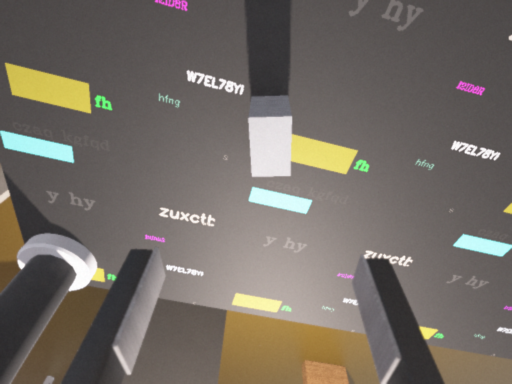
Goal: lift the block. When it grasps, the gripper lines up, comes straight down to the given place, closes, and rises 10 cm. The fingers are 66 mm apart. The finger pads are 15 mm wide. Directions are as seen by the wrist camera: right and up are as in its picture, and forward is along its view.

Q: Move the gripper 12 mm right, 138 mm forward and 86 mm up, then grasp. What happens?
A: It's held firmly, and lifts cleanly.

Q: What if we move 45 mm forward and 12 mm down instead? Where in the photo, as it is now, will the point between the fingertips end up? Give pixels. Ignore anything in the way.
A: [257, 266]

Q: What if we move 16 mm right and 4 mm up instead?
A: [304, 252]
